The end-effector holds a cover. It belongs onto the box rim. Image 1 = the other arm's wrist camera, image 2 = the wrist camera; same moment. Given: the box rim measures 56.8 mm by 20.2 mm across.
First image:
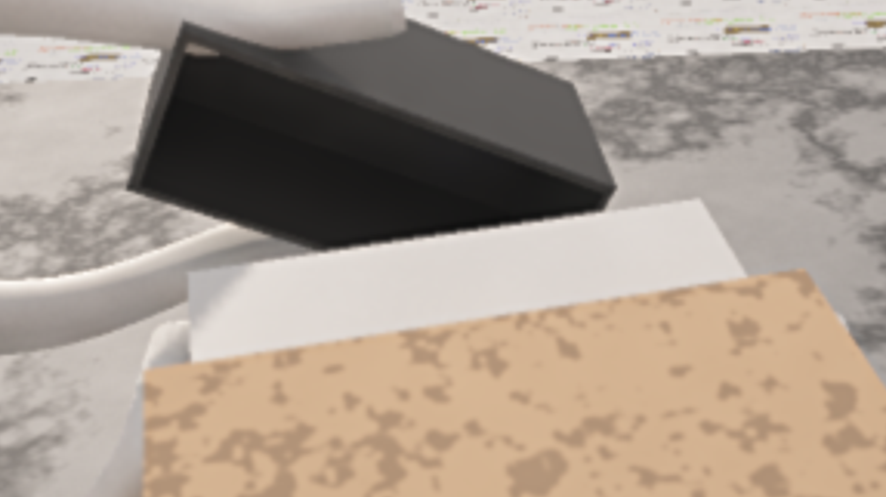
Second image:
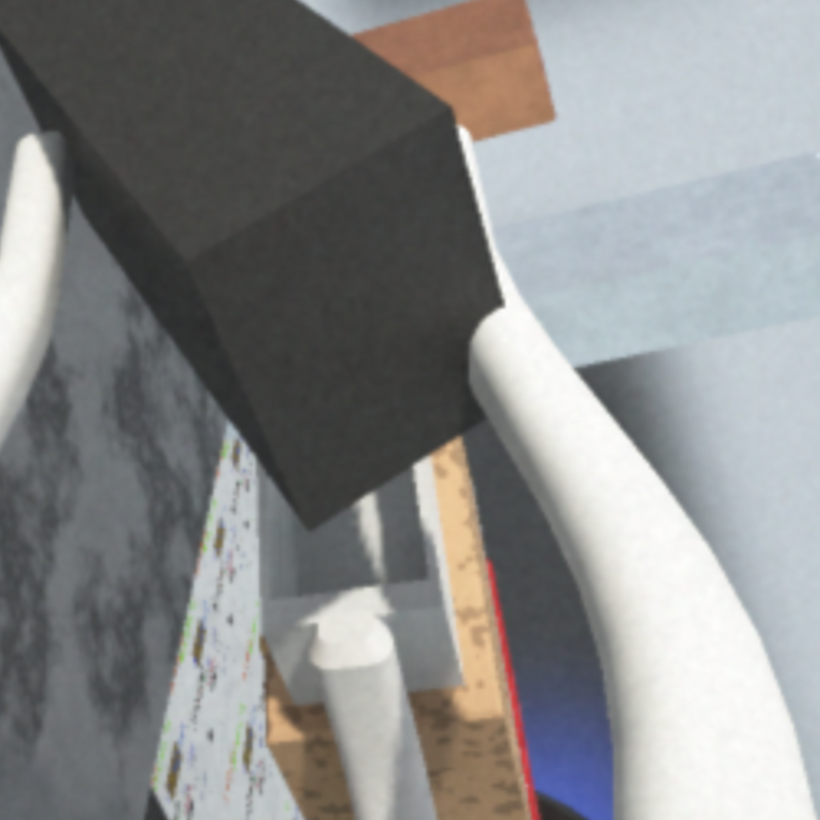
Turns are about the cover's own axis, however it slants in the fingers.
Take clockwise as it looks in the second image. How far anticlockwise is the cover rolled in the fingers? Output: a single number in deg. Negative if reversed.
26
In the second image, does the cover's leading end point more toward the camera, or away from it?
Away
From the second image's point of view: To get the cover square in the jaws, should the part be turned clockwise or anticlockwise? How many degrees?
26 degrees clockwise
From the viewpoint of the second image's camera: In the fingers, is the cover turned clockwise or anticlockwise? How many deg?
26 degrees anticlockwise
